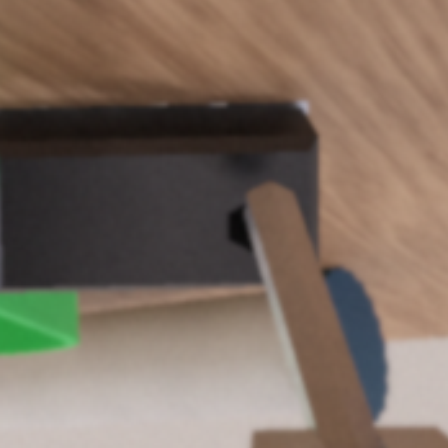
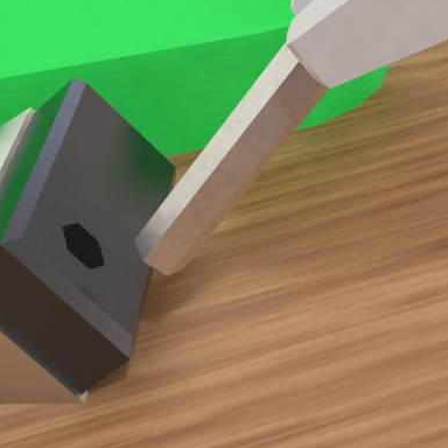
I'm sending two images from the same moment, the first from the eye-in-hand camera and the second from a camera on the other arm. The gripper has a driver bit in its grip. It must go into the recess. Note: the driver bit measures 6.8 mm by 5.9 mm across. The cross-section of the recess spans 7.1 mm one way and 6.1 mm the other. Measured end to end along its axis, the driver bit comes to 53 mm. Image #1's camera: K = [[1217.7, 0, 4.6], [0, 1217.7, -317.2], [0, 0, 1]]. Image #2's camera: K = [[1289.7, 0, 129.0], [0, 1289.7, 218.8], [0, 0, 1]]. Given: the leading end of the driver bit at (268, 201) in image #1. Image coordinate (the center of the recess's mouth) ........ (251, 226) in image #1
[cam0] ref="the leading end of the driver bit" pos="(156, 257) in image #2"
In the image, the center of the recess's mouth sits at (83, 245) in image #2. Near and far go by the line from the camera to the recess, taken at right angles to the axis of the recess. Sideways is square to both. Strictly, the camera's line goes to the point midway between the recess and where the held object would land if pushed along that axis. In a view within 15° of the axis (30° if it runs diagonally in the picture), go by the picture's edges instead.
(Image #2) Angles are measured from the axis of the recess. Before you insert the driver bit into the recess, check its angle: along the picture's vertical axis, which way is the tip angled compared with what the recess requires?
Down
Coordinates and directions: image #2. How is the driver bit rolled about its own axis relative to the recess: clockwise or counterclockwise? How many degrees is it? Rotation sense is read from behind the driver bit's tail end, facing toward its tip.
0°
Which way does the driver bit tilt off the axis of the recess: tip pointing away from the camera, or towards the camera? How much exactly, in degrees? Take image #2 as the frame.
away, 4°
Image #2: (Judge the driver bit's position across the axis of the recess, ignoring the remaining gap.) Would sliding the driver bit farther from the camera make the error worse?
Yes
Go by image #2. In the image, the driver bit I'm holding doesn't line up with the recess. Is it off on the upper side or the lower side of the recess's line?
lower
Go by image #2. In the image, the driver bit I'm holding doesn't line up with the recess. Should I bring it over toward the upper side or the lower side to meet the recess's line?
upper
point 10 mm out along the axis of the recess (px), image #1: (268, 268)
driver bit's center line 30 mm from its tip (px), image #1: (334, 410)
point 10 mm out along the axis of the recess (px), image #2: (142, 198)
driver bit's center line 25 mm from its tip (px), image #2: (279, 101)
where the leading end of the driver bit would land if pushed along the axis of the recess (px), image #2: (121, 284)
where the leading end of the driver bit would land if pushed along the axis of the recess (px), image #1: (257, 178)
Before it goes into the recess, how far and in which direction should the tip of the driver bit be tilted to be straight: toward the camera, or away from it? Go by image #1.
12° away from the camera
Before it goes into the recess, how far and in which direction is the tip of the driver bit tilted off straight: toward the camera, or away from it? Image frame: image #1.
12° toward the camera
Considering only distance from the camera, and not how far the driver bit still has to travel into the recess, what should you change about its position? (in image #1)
Move it farther from the camera
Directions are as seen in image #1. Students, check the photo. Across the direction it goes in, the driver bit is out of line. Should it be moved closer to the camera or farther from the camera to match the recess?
Farther
